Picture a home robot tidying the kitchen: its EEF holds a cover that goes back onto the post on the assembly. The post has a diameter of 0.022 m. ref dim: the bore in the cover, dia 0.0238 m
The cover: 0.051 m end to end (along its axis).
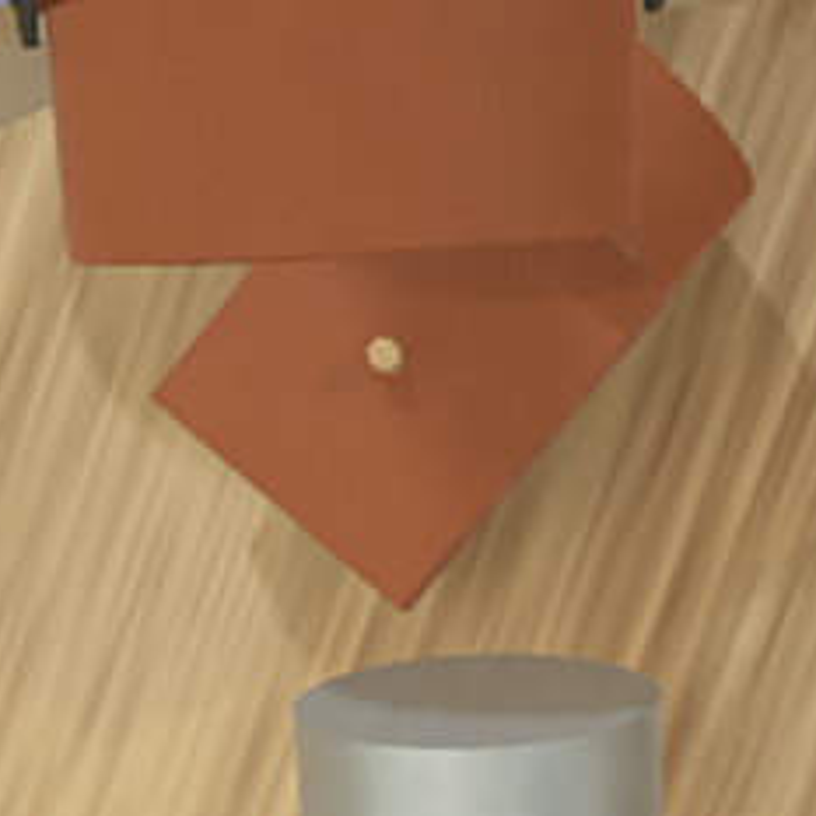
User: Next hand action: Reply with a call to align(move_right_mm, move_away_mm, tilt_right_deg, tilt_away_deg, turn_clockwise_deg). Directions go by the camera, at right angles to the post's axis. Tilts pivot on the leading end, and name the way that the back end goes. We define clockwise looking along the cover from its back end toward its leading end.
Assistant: align(5.8, 0.3, 0, 0, 0)
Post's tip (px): (475, 697)
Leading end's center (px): (353, 244)
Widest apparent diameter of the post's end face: 369 px
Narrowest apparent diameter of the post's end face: 94 px
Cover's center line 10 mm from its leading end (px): (342, 52)
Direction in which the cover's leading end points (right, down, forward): [0.06, 0.95, 0.32]
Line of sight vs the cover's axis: 88 degrees
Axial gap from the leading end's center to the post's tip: 26.4 mm
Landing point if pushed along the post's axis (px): (377, 703)
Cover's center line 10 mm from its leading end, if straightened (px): (342, 52)
